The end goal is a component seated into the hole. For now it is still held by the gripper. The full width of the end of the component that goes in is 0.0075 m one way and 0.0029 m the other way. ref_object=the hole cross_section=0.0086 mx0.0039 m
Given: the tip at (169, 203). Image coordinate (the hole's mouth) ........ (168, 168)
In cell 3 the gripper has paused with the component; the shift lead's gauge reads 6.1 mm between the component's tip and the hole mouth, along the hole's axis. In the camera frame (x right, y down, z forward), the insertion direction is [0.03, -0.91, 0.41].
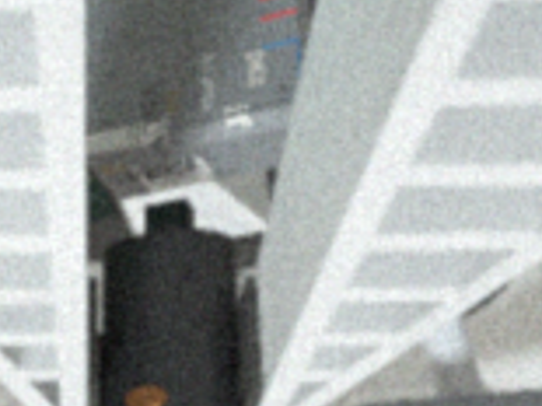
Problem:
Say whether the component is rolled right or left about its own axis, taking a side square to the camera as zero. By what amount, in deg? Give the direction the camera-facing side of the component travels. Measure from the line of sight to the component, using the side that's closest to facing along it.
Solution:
Can't tell exactly from this view: probably between 29 degrees left and 4 degrees right. A closer look or another angle would help.
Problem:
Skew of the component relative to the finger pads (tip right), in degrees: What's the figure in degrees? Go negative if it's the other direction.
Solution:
2
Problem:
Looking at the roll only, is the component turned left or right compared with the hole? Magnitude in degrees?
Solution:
Can't tell exactly from this view: probably between 28 degrees left and 6 degrees right. I'd look again from closer, or from another side.
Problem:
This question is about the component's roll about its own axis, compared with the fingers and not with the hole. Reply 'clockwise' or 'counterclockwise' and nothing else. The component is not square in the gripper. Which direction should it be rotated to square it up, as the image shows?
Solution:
clockwise
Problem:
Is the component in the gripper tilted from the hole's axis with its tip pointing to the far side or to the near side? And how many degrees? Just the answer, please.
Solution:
1 degree to the near side
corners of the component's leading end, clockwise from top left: (147, 204), (186, 196), (192, 203), (153, 210)
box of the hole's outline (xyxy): [137, 157, 199, 180]
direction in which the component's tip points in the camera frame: [0.07, -0.92, 0.39]
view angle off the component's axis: 62 degrees
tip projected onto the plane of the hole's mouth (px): (168, 168)
